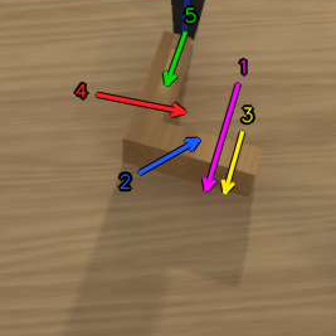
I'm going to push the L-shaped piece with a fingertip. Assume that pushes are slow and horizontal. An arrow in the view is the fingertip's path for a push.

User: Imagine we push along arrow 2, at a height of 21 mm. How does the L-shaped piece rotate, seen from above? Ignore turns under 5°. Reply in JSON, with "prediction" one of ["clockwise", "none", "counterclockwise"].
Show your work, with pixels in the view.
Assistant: The push goes from (140, 172) to (197, 140).
In the view, it goes mostly right.
The center of mass is at (177, 123).
The push's line passes below the center of mass.
Pushing right, below the center of mass, turns it counterclockwise.
Answer: {"prediction": "counterclockwise"}
